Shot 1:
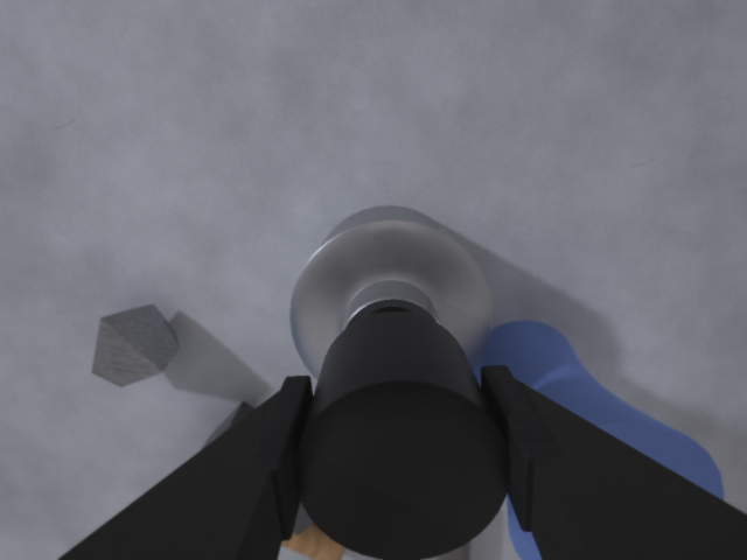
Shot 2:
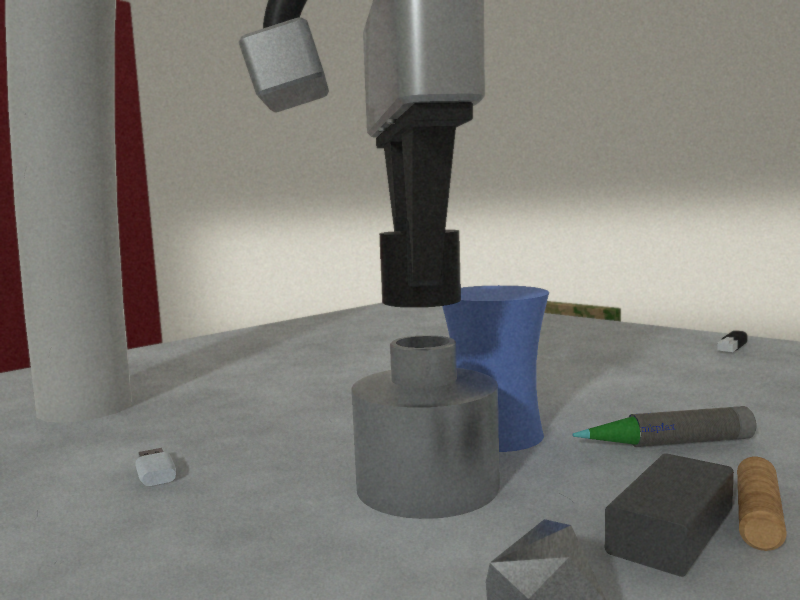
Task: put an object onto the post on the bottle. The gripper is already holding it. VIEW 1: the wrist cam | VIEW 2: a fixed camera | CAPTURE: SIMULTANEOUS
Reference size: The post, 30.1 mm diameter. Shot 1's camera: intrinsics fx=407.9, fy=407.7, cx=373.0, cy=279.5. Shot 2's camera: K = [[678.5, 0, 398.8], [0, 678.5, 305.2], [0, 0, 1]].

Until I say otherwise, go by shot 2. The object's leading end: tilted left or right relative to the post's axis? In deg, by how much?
0 degrees
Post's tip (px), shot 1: (392, 347)
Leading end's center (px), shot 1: (395, 381)
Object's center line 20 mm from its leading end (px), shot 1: (398, 434)
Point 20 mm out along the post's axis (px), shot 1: (395, 384)
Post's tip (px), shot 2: (422, 341)
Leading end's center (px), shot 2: (421, 301)
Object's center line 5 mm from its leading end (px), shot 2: (421, 290)
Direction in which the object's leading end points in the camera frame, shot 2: [0.04, 0.99, 0.16]
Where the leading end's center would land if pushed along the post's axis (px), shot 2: (422, 341)
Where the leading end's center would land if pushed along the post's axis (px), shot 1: (392, 347)
